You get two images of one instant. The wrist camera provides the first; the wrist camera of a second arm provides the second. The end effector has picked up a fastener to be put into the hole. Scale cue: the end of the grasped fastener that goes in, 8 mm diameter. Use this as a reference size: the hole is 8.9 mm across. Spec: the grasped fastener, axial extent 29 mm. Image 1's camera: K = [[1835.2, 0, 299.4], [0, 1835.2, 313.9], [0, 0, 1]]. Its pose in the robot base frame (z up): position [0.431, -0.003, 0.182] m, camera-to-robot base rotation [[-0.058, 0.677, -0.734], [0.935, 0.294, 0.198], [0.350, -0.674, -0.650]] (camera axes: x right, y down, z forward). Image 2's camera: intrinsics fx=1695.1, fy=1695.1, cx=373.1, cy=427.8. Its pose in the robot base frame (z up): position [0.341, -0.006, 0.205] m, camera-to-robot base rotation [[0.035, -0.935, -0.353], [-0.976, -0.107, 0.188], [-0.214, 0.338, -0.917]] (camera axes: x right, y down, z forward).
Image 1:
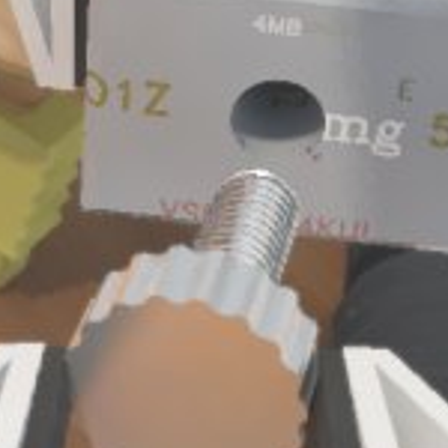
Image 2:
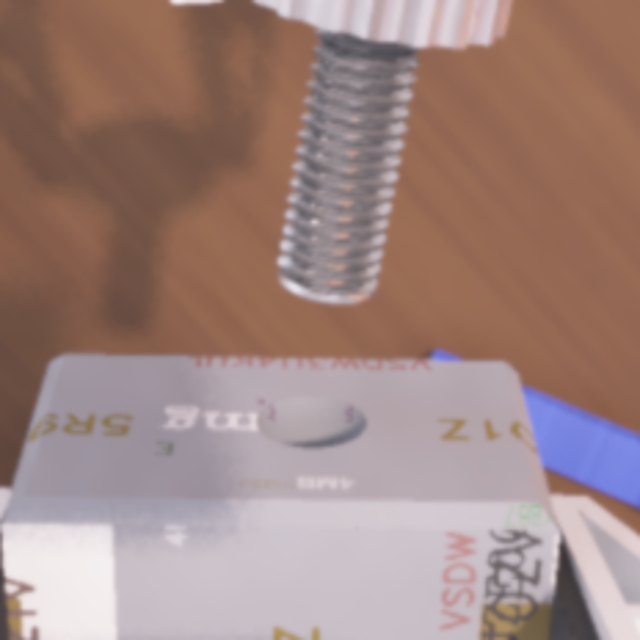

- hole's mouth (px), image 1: (277, 122)
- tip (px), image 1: (258, 205)
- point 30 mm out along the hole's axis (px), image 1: (257, 310)
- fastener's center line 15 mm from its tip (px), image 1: (222, 299)
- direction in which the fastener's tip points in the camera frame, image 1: [0.18, -0.56, 0.81]
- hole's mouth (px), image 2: (311, 421)
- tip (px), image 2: (325, 283)
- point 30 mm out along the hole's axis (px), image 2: (319, 49)
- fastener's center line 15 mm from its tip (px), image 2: (358, 98)
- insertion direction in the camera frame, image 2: [-0.04, 0.89, 0.46]
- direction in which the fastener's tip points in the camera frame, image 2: [-0.18, 0.87, 0.45]
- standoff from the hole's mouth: 10.9 mm
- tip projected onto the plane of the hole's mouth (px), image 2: (322, 408)
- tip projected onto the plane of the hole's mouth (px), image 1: (265, 143)
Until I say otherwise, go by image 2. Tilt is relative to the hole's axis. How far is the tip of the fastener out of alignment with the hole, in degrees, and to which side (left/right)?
8 degrees, left
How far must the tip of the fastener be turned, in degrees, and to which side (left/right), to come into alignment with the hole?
8 degrees, right
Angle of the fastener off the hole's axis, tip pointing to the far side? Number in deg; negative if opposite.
0
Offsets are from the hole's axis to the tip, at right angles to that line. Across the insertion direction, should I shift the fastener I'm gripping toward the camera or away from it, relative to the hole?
I should shift it toward the camera.
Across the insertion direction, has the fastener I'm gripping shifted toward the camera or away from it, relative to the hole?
It has shifted away from the camera.
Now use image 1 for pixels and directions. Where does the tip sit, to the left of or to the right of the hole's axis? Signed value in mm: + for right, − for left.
-0.9
